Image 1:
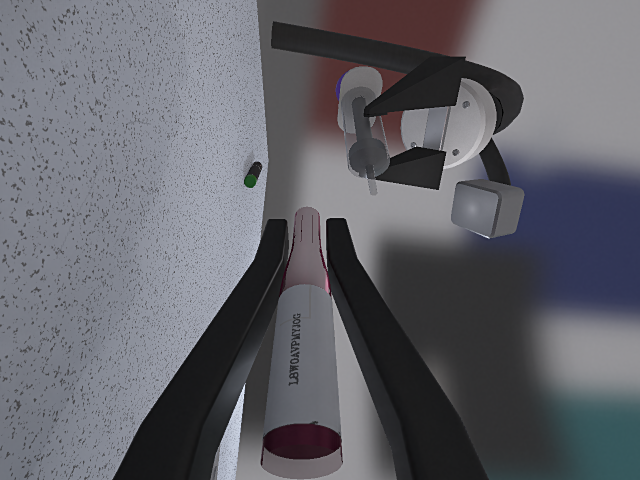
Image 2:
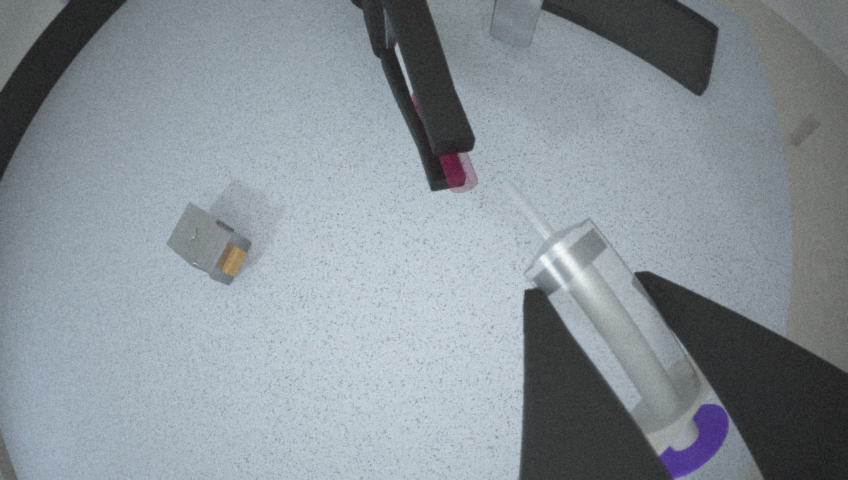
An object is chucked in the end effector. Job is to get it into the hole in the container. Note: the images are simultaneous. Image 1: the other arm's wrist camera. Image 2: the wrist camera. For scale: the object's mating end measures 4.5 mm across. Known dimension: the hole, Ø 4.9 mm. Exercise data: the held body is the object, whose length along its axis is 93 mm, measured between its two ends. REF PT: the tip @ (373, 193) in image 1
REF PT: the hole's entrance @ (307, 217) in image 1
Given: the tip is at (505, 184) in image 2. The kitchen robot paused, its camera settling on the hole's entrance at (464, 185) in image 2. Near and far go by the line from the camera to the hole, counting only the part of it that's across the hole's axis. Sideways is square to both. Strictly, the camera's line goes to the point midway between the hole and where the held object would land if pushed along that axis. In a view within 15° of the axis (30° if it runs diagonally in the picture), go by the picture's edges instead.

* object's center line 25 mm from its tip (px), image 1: (368, 159)
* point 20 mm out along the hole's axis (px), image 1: (307, 196)
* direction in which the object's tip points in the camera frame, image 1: [0.03, 0.83, -0.55]
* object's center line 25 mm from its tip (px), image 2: (564, 256)
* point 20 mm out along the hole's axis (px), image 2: (480, 231)
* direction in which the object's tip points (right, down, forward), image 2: [-0.56, -0.77, 0.30]
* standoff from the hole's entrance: 0.0217 m
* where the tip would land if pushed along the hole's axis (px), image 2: (479, 126)
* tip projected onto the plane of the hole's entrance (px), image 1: (381, 215)
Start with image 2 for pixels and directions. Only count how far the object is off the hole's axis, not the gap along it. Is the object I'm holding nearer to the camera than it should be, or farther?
It's nearer than it should be.
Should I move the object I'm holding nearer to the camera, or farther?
I should move it farther.
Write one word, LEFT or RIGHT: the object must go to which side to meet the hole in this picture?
LEFT
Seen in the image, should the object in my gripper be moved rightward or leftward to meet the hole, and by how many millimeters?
Leftward, 12.5 mm
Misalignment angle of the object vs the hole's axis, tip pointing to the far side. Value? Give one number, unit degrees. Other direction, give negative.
-9
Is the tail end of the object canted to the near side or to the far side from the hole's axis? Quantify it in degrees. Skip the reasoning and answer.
9° to the far side
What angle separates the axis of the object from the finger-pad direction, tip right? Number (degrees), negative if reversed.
-29
